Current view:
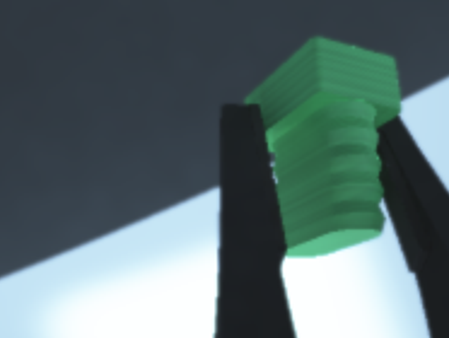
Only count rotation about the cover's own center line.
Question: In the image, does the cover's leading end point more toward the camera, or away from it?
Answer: Away
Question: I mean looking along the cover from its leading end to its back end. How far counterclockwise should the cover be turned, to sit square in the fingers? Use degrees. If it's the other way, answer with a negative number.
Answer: -19
